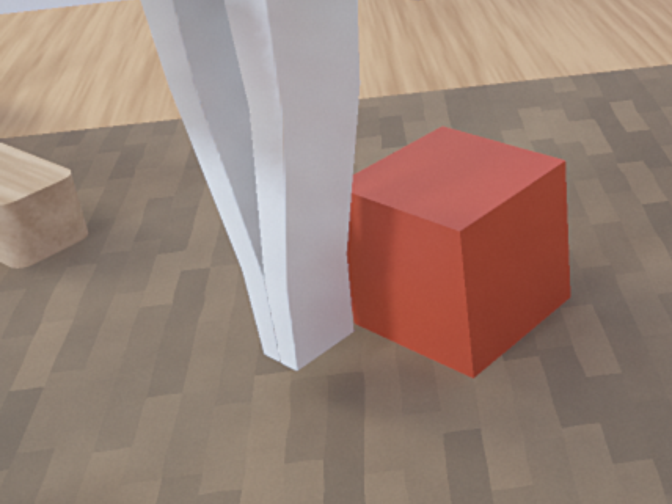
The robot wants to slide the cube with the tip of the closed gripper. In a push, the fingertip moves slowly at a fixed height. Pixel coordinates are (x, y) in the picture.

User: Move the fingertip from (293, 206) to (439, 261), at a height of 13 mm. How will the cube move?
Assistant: It slides along with almost no turn.
